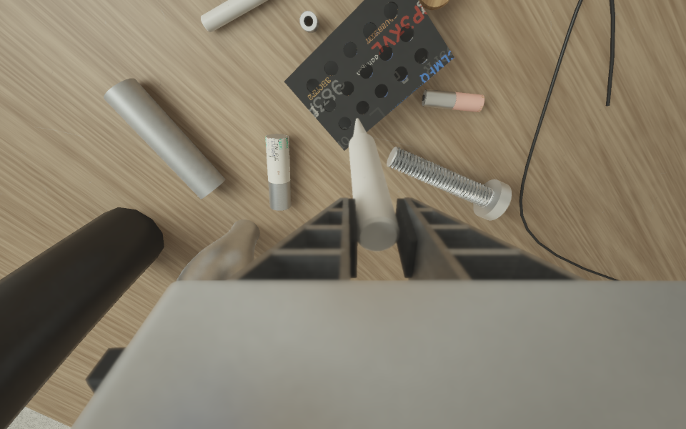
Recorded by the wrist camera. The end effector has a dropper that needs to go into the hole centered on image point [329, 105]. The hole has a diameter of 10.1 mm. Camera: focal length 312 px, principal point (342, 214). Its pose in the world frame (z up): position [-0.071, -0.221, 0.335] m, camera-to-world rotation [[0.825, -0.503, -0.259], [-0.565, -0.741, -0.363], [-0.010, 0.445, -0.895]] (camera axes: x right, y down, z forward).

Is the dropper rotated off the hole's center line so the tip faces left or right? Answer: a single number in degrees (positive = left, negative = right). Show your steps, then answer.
Tip at (357, 119)
50 mm back along its center line: (363, 154)
If it were straight, that would be at (361, 140)
The difference has a component of 3.0 px right
At about 2.33 px/mm, that's 3.0 / 2.33 = 1.3 mm
Its rear end leans asin(1.3 / 50) = 1° that way, so its tip points left
=> +1
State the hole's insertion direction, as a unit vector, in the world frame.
[0.00, 0.00, -1.00]
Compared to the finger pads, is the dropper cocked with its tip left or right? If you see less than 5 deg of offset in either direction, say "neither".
neither
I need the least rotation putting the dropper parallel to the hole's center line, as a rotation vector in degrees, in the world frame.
[-7, 3, 0]
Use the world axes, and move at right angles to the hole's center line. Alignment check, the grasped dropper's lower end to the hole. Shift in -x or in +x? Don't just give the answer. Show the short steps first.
Move right ≈ -19.2 mm, along [0.82, -0.57, 0.00]
Move down in the image ≈ 0.7 mm, along [-0.57, -0.82, 0.00]
x: -19.2 × 0.82 + 0.7 × -0.57 = -16.1 mm
=> -x
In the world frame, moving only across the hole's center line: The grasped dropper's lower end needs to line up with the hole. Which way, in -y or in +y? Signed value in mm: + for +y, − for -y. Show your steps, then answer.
Move right ≈ -19.2 mm, along [0.82, -0.57, 0.00]
Move down in the image ≈ 0.7 mm, along [-0.57, -0.82, 0.00]
y: -19.2 × -0.57 + 0.7 × -0.82 = 10.4 mm
=> +10.4
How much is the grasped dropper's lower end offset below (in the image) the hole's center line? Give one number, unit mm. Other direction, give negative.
-0.7
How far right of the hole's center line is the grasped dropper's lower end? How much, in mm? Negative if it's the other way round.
+19.2
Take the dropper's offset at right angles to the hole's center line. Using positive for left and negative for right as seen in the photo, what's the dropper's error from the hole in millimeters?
-19.2 mm
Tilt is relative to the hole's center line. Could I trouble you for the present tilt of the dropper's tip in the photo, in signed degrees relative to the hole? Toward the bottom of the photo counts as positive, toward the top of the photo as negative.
-7°
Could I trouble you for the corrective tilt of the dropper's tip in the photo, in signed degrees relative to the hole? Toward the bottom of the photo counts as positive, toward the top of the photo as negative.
+7°
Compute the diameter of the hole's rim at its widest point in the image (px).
14
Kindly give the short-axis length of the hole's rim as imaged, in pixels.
13
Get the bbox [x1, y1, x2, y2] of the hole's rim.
[322, 98, 336, 112]
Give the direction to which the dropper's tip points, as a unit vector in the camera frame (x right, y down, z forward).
[-0.02, -0.55, 0.83]
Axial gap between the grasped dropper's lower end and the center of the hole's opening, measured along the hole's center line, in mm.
Unclear from nearly end-on: roughly 61 to 87 mm. A side view would settle it.
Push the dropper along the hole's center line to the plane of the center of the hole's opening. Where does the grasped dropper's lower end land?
(354, 104)
